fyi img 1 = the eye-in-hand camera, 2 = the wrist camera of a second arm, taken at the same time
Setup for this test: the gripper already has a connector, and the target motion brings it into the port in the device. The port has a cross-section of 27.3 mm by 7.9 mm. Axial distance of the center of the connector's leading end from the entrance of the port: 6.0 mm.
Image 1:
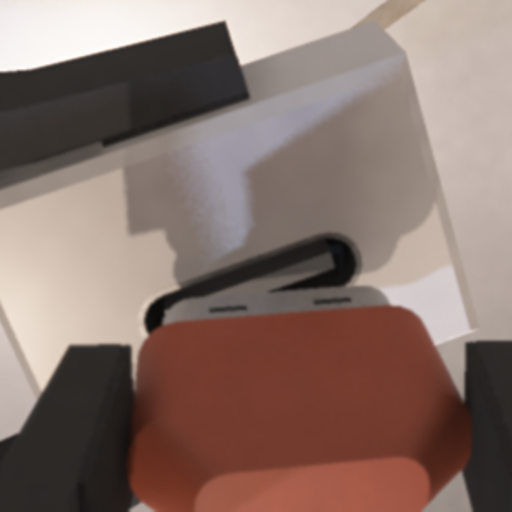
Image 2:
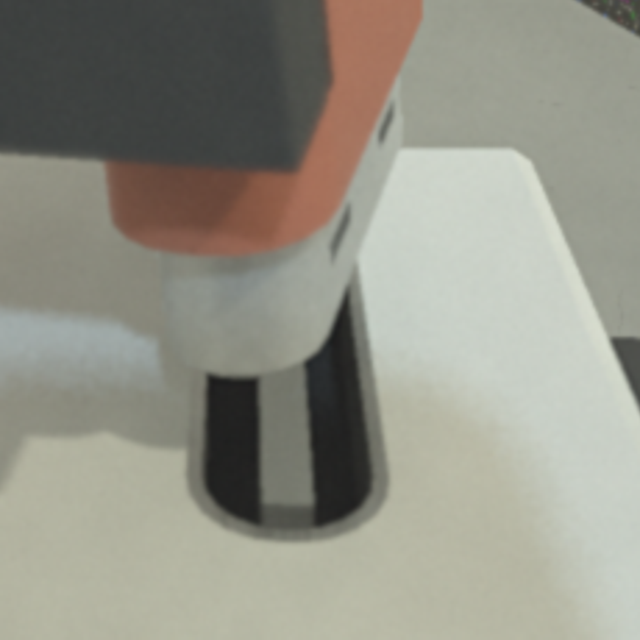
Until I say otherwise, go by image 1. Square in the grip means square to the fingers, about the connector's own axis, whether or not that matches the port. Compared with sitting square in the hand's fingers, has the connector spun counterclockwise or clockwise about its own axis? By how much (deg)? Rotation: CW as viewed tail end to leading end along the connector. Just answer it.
0.3° counterclockwise
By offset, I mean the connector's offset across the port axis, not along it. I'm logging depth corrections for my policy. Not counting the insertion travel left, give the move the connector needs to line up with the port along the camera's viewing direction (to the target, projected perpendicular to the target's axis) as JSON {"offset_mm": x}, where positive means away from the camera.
{"offset_mm": -0.6}
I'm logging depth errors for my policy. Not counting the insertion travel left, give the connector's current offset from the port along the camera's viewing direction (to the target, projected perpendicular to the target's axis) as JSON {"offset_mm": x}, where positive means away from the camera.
{"offset_mm": 0.6}
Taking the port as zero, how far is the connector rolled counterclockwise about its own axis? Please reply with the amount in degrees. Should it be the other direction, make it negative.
-16.0
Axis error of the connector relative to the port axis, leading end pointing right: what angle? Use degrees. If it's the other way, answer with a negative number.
1.7
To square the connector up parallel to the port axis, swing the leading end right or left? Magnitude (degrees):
1.7° left
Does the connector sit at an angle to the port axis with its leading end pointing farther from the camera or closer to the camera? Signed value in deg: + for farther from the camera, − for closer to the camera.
5.1
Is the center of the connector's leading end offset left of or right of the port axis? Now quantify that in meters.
0.0024 m right
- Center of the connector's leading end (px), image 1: [278, 320]
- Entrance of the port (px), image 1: [251, 292]
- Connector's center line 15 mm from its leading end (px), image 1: [293, 398]
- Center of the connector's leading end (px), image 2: [298, 226]
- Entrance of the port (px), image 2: [282, 353]
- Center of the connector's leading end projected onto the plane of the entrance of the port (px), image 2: [296, 329]
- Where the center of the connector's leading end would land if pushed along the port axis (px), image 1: [270, 291]
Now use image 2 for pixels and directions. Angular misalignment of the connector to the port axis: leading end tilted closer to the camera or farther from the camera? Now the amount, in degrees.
1.5° farther
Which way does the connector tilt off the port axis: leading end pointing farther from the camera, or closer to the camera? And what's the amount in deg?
1.5° farther
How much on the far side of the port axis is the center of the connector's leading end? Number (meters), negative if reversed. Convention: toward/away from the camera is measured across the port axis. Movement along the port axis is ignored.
0.0023
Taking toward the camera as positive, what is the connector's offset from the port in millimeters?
-2.3 mm
